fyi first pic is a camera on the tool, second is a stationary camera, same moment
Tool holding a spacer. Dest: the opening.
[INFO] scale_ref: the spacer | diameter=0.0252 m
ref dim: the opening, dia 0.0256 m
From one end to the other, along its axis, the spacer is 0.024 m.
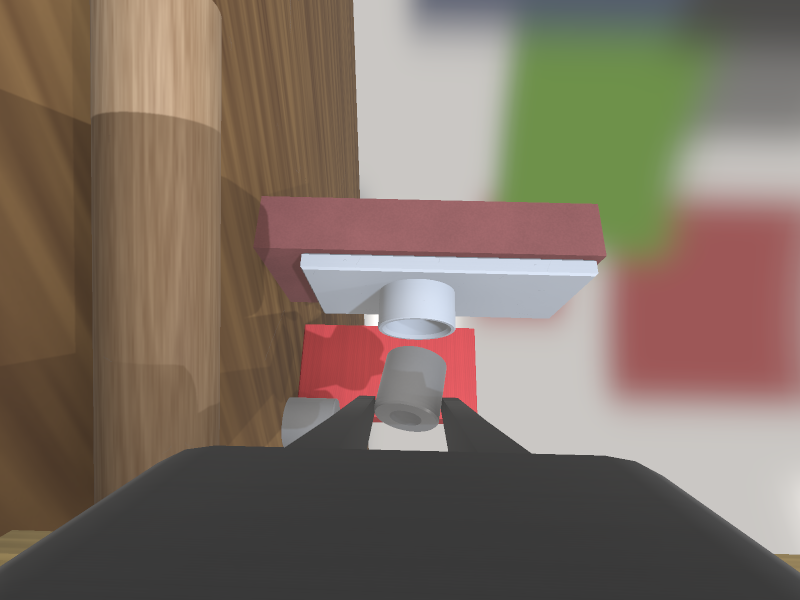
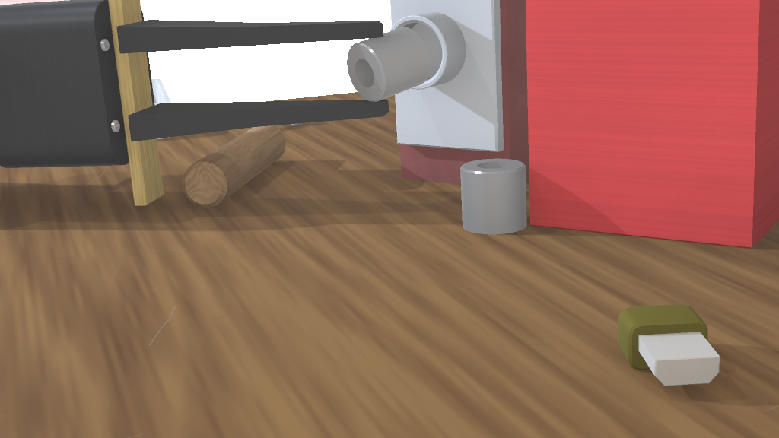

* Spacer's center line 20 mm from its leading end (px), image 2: [373, 70]
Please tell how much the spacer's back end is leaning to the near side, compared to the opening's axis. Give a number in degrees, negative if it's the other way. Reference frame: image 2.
-20
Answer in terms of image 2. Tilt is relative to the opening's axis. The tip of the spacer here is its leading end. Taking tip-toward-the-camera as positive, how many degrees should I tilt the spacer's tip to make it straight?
-20 degrees
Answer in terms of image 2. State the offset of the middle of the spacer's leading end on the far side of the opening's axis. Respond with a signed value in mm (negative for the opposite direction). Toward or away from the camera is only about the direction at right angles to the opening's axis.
-5.6
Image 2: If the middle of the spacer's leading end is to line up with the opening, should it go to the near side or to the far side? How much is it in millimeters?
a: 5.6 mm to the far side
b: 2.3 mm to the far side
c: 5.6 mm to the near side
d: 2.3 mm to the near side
a
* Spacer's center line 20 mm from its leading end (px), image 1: [407, 407]
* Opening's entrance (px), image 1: [416, 329]
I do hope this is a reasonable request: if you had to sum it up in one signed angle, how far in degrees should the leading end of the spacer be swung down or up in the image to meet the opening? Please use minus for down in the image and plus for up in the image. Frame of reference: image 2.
-6°
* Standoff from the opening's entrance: 12.7 mm
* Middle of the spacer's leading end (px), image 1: [416, 363]
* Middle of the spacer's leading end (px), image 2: [410, 56]
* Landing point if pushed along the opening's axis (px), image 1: [416, 333]
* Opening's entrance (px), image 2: [415, 52]
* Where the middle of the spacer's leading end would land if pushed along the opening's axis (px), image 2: [426, 52]
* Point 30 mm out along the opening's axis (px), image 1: [415, 404]
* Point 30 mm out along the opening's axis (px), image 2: [375, 61]
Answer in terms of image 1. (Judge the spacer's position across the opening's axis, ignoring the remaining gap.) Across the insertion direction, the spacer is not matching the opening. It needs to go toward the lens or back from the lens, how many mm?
Toward the lens, 5.7 mm.
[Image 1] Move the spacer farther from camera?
No
